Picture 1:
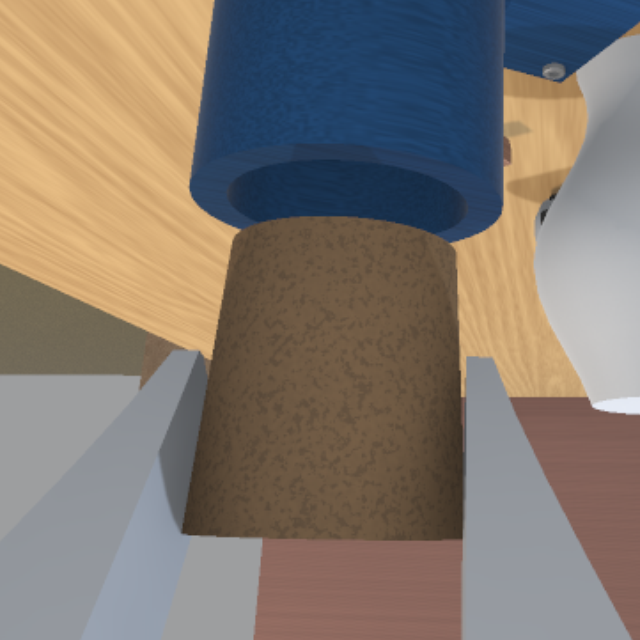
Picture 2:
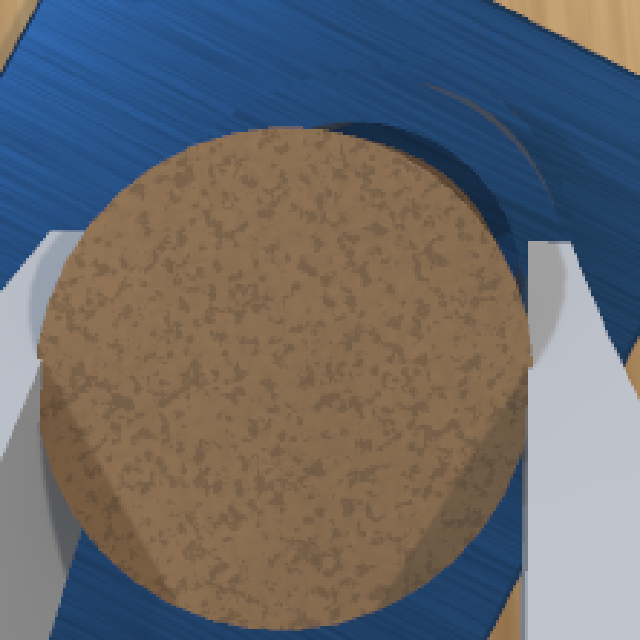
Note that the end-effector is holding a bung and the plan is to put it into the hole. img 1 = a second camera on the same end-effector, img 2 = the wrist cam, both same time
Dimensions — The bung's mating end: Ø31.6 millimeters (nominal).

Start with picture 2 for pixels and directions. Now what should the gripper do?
It's lined up and straight, so slide it straight in.
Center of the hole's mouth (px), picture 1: (349, 206)
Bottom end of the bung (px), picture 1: (346, 252)
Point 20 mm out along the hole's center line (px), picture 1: (339, 351)
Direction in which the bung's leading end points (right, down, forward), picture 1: [0.02, -0.94, 0.33]
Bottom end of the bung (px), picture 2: (346, 301)
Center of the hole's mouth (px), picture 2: (355, 288)
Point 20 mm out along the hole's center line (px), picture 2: (328, 320)
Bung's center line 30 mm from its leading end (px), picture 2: (297, 360)
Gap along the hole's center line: 7 mm
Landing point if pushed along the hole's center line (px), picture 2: (354, 291)
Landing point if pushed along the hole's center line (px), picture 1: (349, 205)
